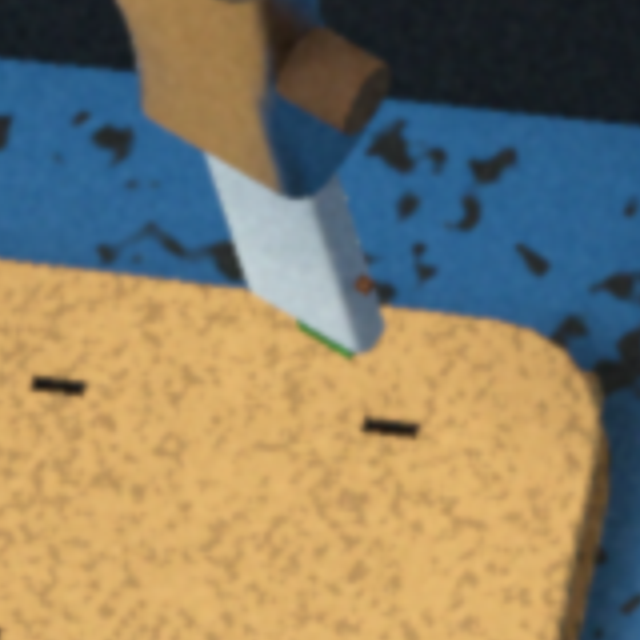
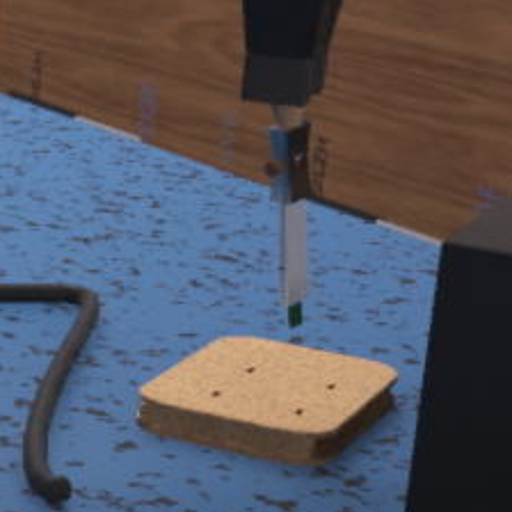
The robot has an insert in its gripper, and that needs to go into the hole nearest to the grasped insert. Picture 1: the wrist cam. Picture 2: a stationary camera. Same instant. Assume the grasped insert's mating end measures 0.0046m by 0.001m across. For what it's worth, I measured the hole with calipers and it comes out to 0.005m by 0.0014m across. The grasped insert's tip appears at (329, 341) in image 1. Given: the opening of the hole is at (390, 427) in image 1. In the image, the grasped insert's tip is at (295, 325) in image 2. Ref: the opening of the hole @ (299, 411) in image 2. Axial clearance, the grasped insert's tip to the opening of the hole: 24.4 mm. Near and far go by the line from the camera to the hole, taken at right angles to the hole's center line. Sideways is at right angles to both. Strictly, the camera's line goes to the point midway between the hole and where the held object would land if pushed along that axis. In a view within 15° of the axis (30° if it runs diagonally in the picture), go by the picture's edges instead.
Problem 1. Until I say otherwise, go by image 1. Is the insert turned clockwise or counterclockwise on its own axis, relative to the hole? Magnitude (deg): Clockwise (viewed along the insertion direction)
Clockwise, 21 degrees

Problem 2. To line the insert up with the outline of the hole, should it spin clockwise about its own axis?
No

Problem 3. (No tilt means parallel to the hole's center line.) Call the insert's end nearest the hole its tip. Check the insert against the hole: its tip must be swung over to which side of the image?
Right

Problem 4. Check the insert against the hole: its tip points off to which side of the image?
Left

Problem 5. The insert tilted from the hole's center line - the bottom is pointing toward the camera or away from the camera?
Away

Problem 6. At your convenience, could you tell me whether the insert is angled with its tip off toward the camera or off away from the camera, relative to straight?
Away

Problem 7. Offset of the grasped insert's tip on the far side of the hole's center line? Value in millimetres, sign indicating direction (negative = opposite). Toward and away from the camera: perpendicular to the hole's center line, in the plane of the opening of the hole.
-4.0

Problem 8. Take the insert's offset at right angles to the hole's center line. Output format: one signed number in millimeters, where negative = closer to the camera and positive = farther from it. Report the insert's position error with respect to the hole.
-4.0

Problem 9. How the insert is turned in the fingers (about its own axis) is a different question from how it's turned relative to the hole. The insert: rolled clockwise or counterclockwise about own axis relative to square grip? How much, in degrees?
Clockwise, 29 degrees
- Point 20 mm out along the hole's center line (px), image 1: (329, 325)
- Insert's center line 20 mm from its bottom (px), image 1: (295, 235)
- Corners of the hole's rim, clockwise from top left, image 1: (365, 417), (419, 424), (415, 438), (361, 431)
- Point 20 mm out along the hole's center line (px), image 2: (308, 342)
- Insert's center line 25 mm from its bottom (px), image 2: (293, 240)
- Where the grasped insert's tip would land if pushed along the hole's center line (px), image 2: (284, 411)
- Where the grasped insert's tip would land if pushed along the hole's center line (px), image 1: (404, 465)
